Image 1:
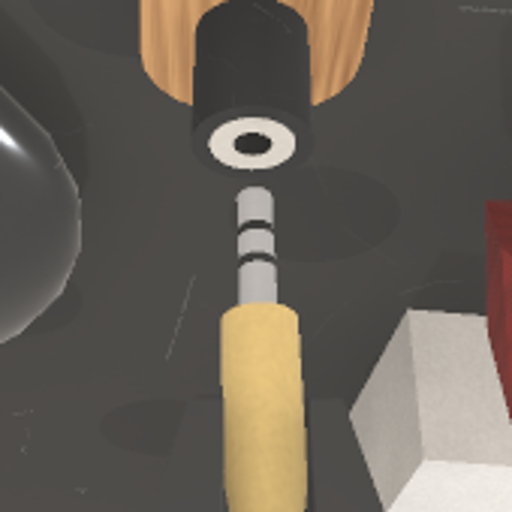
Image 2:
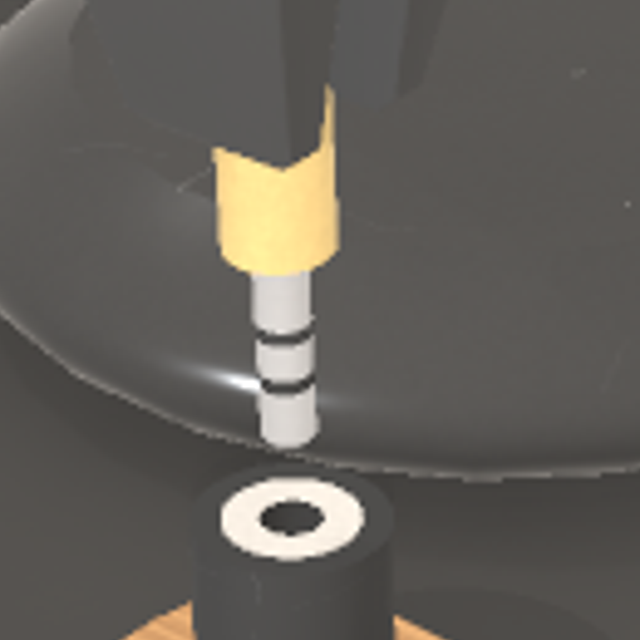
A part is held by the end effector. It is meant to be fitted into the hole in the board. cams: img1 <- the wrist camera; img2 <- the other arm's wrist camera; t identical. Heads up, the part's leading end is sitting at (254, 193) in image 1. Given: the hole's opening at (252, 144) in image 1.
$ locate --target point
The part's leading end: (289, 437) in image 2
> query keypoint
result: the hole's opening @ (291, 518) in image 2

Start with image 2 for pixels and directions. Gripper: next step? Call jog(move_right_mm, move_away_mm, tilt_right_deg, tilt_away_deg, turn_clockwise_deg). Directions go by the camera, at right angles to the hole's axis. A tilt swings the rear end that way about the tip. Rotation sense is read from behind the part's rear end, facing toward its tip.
jog(0.1, 0.1, 2, 1, 0)
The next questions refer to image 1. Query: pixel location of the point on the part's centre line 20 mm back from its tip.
(262, 383)
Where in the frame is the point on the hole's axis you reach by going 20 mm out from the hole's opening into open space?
(254, 319)
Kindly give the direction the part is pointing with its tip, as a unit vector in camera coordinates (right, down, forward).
[-0.03, -0.72, 0.69]
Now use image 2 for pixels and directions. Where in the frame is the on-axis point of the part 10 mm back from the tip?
(282, 300)
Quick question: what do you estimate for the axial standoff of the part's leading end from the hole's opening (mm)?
6
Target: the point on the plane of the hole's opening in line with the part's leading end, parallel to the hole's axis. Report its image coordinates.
(290, 519)
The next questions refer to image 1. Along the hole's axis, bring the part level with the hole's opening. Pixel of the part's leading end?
(253, 143)
